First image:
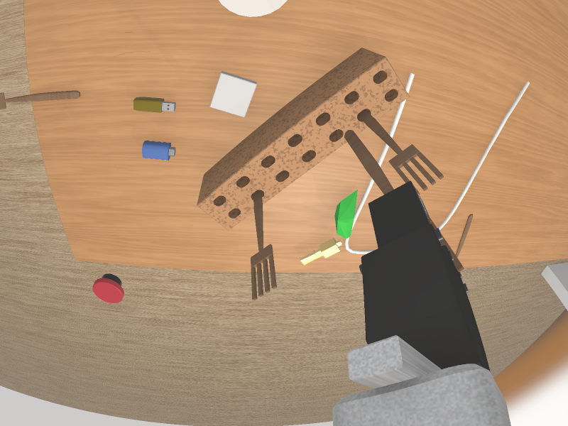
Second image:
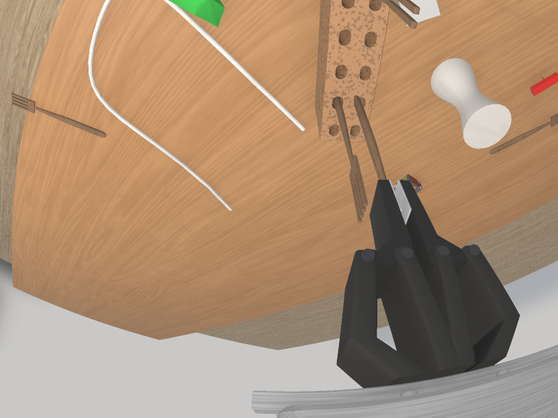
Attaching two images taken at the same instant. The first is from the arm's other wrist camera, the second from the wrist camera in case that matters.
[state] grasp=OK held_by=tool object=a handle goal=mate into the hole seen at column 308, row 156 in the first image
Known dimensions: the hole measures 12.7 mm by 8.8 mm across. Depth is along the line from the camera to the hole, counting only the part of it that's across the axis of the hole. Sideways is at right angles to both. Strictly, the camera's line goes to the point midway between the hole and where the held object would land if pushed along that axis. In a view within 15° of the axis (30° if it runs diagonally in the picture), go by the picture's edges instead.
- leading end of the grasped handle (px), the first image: (347, 132)
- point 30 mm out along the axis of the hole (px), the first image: (315, 173)
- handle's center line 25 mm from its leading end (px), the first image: (357, 146)
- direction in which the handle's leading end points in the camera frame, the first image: [-0.09, -0.59, 0.81]
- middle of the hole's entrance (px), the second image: (344, 37)
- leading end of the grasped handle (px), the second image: (355, 98)
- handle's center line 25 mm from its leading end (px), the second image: (363, 118)
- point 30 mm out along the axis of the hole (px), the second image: (353, 54)
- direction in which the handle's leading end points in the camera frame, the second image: [0.00, -0.79, 0.61]
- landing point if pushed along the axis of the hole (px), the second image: (350, 82)
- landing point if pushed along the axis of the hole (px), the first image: (339, 122)
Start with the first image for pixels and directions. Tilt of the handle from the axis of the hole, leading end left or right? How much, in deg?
0°
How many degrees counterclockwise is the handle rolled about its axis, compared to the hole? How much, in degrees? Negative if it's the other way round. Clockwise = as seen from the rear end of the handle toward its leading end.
+7
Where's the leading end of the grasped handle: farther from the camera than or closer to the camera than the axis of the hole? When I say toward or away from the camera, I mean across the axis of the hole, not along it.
closer
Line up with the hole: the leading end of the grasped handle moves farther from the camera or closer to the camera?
farther
